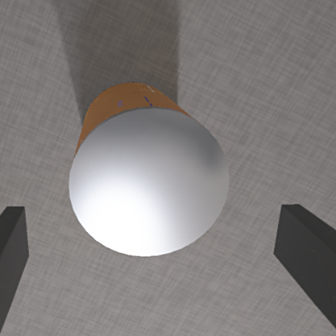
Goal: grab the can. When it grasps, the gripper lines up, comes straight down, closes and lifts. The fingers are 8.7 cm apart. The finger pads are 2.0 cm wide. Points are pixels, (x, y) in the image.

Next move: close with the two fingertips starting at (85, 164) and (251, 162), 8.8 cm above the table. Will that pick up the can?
No.
